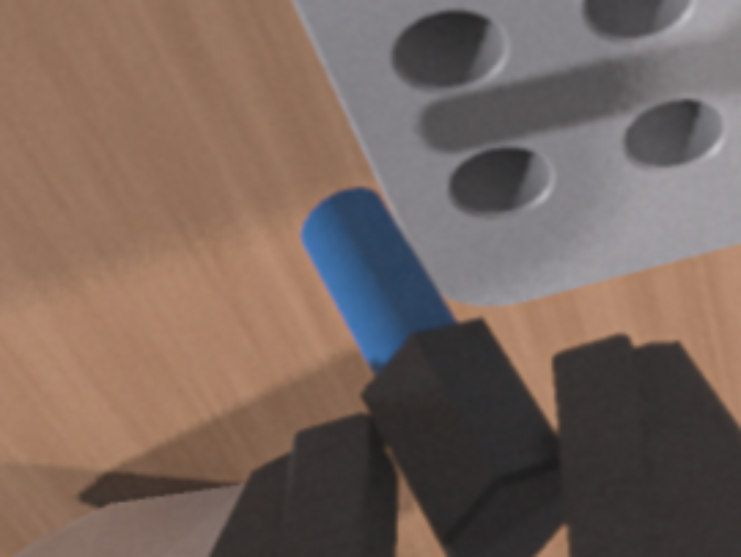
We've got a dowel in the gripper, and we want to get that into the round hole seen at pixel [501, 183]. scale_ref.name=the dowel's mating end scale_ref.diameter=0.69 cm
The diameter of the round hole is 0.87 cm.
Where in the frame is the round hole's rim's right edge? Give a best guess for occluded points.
(551, 177)
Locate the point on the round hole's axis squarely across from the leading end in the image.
(510, 245)
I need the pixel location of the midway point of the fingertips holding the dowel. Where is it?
(474, 414)
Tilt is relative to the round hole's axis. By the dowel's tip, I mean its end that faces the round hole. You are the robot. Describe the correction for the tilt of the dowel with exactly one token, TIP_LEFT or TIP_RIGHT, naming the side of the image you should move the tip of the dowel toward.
TIP_RIGHT
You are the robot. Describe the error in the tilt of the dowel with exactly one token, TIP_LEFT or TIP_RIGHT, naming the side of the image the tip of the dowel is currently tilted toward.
TIP_LEFT
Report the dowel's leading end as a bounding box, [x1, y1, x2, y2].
[305, 188, 374, 245]
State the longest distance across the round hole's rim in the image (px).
101
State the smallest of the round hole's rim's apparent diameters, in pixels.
65
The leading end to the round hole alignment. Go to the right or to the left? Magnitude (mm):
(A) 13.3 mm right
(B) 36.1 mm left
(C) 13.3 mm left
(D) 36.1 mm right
A
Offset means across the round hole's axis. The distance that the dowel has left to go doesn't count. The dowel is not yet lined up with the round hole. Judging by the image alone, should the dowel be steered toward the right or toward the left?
Toward the right
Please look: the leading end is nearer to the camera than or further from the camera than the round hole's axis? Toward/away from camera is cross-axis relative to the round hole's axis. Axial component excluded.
Nearer
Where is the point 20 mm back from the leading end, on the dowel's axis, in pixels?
(451, 407)
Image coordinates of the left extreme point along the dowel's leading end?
(305, 231)
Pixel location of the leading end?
(340, 217)
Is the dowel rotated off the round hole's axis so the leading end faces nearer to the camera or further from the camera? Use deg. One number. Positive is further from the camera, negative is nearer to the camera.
3
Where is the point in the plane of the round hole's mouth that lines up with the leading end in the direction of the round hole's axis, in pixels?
(337, 153)
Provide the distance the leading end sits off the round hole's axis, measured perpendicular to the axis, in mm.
14.8
